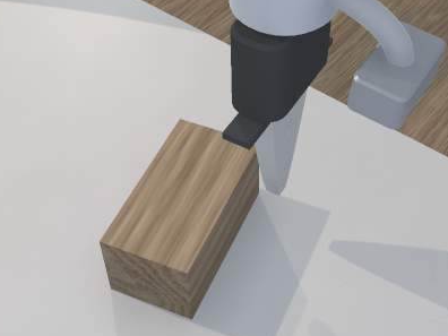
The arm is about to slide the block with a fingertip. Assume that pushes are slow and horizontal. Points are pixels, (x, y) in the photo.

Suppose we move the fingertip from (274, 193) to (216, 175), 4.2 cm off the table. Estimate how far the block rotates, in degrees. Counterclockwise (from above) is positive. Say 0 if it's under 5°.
20
